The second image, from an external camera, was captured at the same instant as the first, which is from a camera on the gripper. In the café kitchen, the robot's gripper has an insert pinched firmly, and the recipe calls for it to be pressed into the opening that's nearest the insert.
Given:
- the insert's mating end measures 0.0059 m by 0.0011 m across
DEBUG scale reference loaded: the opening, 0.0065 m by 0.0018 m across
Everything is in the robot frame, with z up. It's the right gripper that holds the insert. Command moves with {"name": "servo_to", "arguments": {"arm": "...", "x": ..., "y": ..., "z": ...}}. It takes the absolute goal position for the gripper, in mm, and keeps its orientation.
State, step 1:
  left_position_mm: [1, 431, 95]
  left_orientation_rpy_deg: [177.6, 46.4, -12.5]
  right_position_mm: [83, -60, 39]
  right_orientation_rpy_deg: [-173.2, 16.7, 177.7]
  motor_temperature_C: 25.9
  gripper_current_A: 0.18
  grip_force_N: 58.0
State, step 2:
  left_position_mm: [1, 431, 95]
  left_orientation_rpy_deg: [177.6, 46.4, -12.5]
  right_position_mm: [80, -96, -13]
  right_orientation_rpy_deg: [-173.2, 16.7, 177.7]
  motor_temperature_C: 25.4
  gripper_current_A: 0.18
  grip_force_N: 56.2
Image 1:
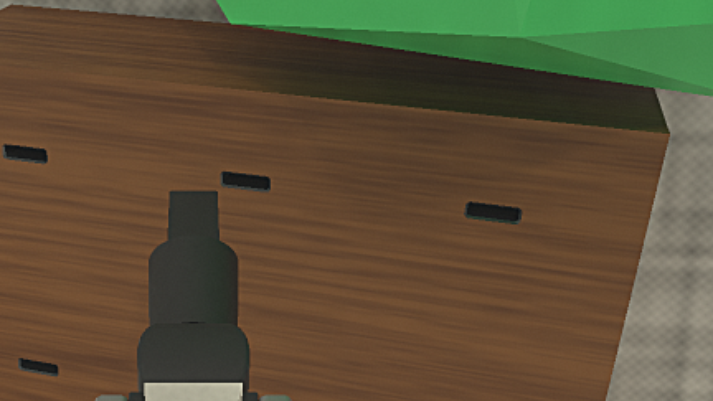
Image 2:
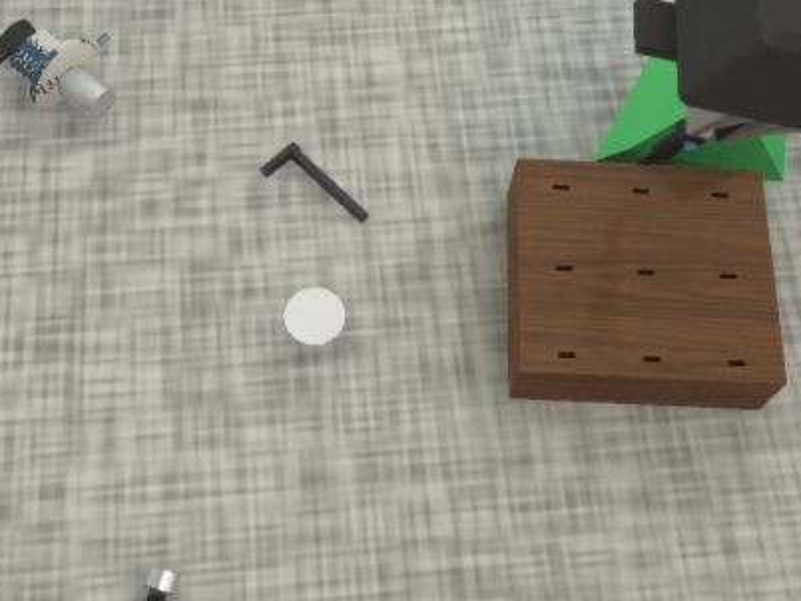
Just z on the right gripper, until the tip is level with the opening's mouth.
{"name": "servo_to", "arguments": {"arm": "right", "x": 80, "y": -96, "z": -29}}
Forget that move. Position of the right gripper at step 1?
[83, -60, 39]
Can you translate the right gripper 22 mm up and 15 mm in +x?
{"name": "servo_to", "arguments": {"arm": "right", "x": 95, "y": -96, "z": 9}}
